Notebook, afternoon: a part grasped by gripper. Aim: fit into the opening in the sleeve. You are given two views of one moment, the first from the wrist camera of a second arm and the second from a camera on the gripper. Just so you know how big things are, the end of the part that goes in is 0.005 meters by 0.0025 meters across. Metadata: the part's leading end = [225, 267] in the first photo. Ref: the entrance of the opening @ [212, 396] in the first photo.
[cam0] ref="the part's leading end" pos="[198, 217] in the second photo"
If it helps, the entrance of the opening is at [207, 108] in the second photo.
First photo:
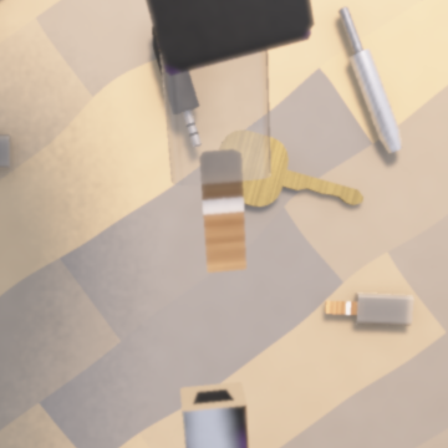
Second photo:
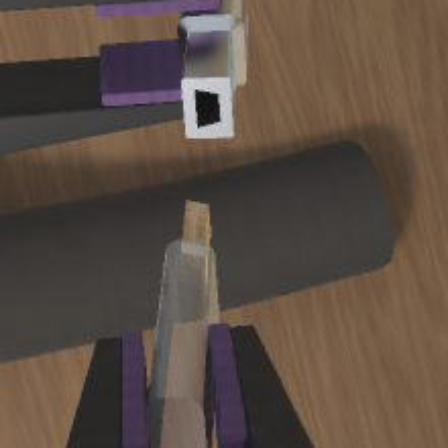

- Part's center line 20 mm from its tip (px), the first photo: [217, 111]
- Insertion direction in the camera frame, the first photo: [0.06, 0.91, 0.40]
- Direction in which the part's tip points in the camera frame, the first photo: [0.06, 0.91, 0.41]
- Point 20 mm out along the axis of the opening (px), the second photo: [200, 199]
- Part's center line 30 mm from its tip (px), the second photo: [181, 413]
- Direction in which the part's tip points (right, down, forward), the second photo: [0.08, -0.44, 0.89]
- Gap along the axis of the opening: 19.6 mm
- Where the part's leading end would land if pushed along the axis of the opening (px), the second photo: [206, 127]
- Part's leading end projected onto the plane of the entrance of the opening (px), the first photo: [233, 395]
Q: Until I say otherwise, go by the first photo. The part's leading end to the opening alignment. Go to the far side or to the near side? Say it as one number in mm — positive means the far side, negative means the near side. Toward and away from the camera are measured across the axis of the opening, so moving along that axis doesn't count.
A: 0.2
